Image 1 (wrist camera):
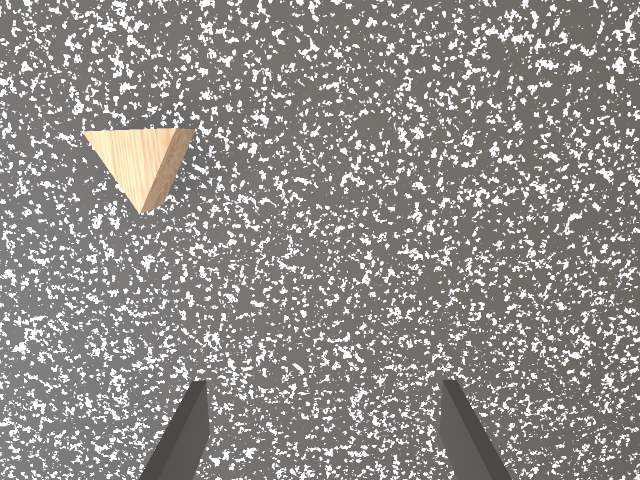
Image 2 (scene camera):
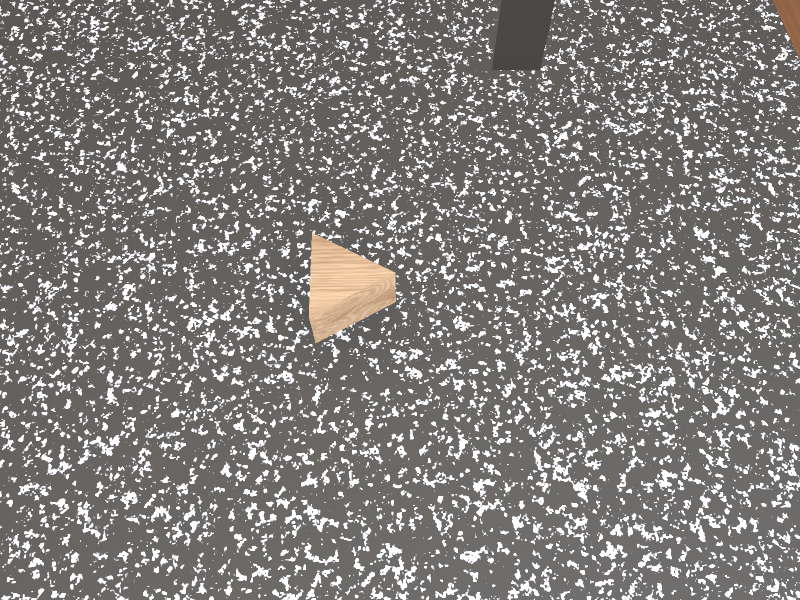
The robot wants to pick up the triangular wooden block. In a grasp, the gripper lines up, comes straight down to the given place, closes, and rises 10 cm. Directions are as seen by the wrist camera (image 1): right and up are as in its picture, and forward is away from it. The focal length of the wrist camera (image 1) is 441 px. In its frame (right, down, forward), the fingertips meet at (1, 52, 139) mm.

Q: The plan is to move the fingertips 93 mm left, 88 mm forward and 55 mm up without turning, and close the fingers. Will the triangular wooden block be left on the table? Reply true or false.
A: true
